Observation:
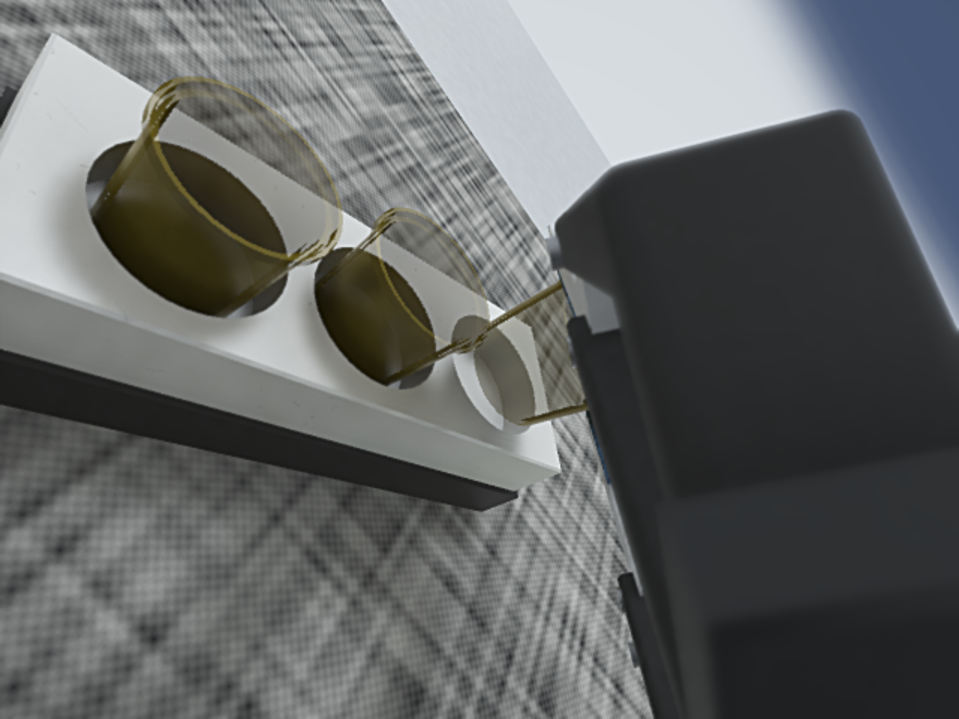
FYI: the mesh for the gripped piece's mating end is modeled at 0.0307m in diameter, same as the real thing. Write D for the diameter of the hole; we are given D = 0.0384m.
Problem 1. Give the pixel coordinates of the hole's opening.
x=496, y=373
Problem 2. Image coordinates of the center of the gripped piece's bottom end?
x=514, y=371
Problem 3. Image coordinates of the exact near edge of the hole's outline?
x=464, y=389
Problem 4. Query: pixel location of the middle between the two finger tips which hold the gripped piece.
x=592, y=333
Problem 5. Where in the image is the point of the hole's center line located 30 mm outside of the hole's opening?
x=581, y=327
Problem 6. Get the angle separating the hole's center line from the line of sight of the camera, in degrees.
60
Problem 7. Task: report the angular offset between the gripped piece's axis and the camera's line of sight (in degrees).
51
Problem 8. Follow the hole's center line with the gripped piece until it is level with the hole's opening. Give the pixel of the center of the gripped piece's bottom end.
x=488, y=385
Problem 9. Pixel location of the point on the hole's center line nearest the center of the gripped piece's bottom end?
x=521, y=359
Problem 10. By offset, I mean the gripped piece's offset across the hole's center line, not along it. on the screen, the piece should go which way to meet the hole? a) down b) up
b
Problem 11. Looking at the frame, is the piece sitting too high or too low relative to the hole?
Too low
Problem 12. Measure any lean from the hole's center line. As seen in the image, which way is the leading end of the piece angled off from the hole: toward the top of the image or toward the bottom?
top
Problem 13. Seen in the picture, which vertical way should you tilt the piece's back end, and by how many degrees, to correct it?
Up, 4°
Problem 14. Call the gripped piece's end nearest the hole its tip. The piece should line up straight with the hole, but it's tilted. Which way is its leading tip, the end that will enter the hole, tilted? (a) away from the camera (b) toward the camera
a
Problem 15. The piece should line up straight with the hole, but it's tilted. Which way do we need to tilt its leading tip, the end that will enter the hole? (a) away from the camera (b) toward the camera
b
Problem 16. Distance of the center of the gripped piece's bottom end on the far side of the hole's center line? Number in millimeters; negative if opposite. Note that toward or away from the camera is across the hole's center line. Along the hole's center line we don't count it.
-7.3
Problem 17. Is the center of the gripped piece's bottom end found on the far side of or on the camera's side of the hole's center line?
camera's side
